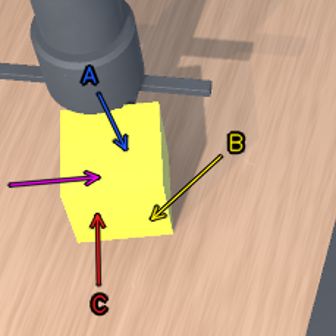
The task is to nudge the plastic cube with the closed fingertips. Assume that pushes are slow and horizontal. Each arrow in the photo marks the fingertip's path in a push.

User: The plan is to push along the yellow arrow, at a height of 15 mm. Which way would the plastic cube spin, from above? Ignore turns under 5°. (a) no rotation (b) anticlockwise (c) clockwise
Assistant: c
